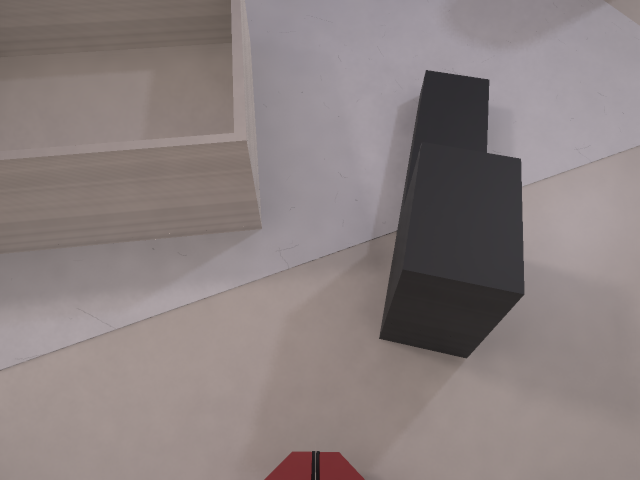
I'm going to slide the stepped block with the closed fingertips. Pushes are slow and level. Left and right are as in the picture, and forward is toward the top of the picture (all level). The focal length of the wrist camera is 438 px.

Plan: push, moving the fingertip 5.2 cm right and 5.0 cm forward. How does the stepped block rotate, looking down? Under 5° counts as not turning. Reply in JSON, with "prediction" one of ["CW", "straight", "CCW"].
{"prediction": "CCW"}
